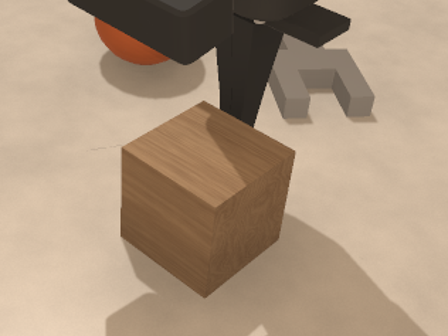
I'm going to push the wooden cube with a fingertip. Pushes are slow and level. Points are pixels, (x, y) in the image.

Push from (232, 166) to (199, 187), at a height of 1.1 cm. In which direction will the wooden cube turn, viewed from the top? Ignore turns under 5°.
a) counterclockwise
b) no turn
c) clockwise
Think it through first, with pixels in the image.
In the image, it goes mostly left.
The center of mass is at (204, 195). Projected to the push's height, it's at (201, 221).
The push's line passes above the center of mass.
Pushing left, above the center of mass, turns it counterclockwise.
Answer: a
